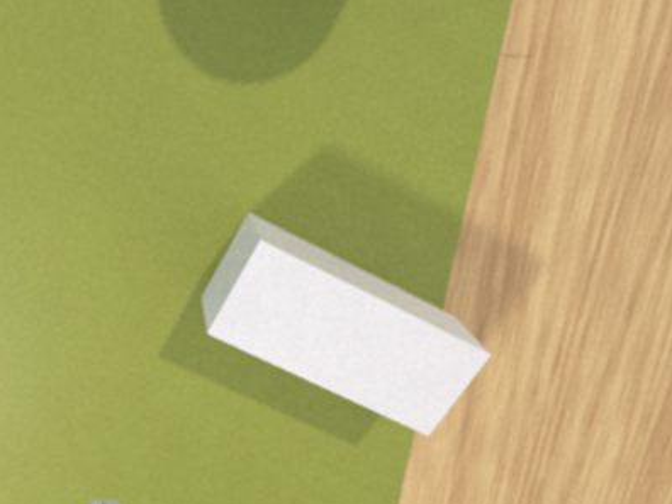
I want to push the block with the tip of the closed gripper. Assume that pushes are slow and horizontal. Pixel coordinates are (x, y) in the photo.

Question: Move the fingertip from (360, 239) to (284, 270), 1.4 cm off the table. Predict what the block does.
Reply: It slides, and turns counterclockwise by about 20° (seen from above).
